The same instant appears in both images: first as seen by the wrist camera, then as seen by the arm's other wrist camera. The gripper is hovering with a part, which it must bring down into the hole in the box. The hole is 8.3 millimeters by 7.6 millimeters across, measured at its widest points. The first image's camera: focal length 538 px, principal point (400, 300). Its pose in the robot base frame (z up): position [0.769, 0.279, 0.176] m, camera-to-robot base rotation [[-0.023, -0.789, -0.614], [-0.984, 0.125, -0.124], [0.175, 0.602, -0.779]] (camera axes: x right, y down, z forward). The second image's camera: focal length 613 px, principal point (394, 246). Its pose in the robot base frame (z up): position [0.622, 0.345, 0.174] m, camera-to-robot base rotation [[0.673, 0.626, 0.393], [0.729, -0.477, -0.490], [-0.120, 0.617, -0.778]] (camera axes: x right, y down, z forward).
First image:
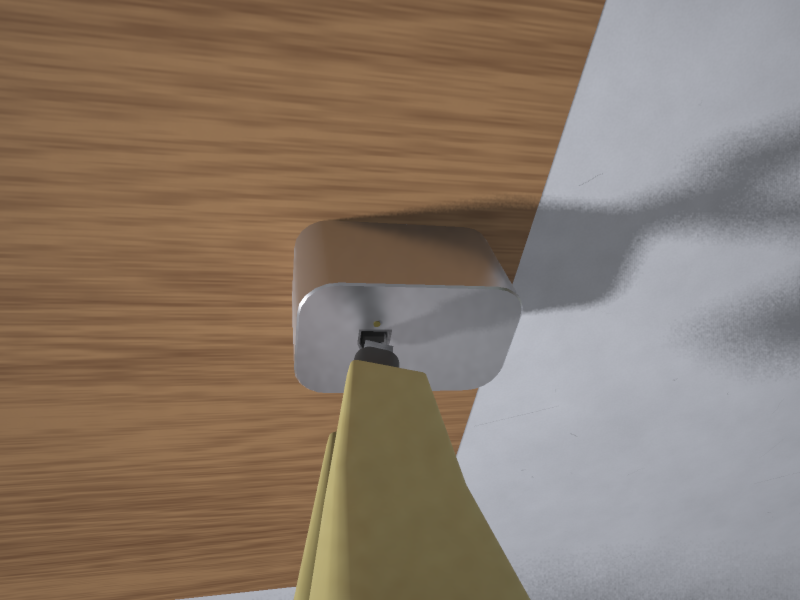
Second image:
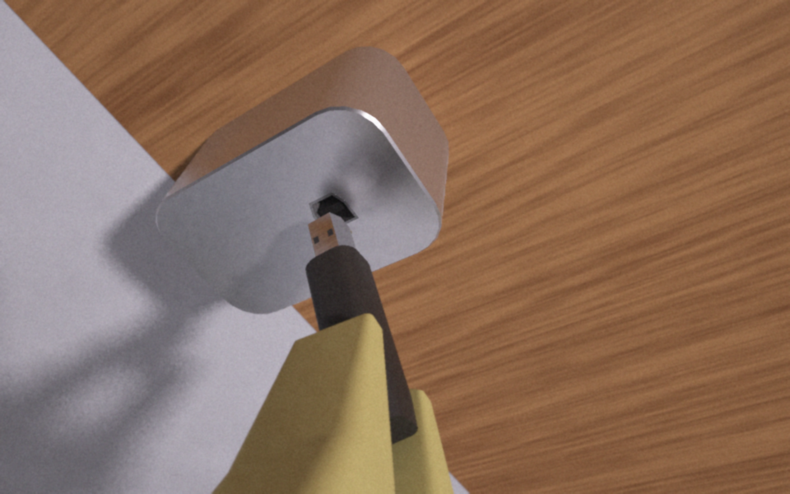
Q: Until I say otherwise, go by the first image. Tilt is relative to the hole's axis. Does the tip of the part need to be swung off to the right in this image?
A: No.
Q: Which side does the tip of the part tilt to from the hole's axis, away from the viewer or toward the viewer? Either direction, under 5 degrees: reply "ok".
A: away
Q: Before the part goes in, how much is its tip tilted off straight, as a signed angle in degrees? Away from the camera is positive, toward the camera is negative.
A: +24°
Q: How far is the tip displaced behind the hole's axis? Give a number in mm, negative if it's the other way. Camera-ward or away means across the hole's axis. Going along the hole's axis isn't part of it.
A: 0
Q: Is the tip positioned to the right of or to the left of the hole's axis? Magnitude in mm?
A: 0 mm
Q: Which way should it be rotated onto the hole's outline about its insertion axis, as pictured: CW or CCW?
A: CCW
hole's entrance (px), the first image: (373, 341)
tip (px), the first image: (376, 354)
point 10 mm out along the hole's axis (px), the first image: (378, 365)
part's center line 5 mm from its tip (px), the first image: (375, 360)
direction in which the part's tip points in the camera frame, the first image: [0.00, -0.26, 0.97]
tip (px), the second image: (326, 226)
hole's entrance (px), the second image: (331, 211)
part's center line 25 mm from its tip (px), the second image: (351, 315)
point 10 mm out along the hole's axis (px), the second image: (322, 238)
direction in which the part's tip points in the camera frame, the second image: [-0.27, -0.73, 0.63]
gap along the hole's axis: 6 mm
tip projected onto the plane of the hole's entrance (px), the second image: (331, 211)
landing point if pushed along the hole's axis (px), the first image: (373, 341)
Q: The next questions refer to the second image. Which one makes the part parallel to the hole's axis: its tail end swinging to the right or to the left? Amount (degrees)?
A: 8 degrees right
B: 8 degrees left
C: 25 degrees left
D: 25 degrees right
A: C
